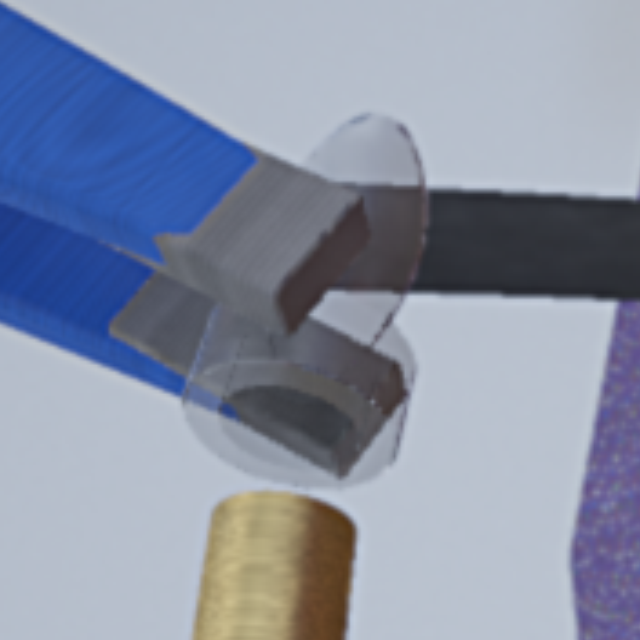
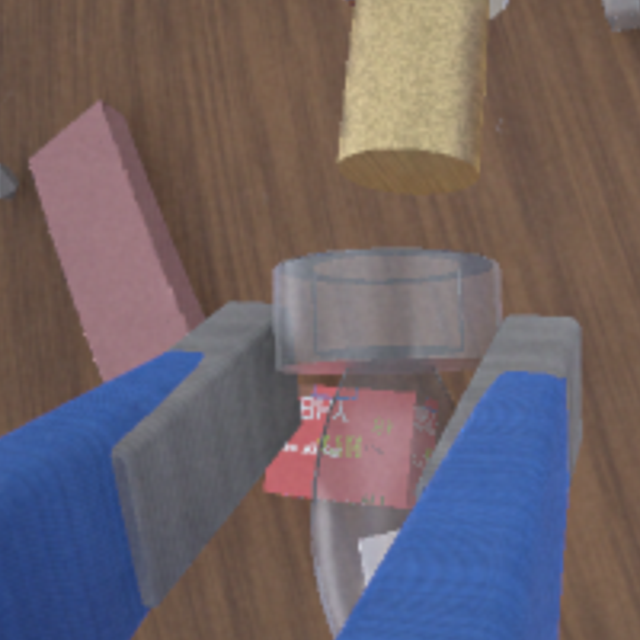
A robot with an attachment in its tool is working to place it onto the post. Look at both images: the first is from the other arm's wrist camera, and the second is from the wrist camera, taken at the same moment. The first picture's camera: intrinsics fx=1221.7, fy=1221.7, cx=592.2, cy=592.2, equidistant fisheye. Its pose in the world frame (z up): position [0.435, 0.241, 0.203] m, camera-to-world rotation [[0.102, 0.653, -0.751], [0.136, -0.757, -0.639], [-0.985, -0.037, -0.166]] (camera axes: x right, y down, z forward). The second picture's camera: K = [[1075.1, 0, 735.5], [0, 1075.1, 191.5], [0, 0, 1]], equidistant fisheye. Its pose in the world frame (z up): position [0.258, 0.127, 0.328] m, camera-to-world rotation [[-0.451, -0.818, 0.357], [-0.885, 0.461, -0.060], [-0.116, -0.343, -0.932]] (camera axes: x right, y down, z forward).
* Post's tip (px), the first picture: (284, 526)
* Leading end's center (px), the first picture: (288, 430)
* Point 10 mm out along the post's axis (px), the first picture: (294, 452)
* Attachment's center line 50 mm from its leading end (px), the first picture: (375, 148)
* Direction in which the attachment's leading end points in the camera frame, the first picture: [-0.10, 0.88, -0.46]
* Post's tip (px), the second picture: (408, 172)
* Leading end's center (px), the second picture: (386, 268)
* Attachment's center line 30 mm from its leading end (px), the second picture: (399, 524)
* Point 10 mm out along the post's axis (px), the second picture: (403, 252)
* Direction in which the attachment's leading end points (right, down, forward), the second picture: [-0.08, -0.97, 0.21]
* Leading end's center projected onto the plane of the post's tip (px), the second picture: (392, 171)
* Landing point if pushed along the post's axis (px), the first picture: (275, 518)
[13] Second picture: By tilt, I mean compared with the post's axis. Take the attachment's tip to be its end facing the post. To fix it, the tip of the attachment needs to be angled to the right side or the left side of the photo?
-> It needs to be angled to the right side.
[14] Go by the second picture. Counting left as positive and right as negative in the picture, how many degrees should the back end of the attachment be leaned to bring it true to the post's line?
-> 4.5°
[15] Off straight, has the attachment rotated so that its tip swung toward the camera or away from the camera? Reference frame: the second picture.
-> Toward the camera
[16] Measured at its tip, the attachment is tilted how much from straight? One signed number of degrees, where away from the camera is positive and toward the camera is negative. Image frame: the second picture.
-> -4.1°
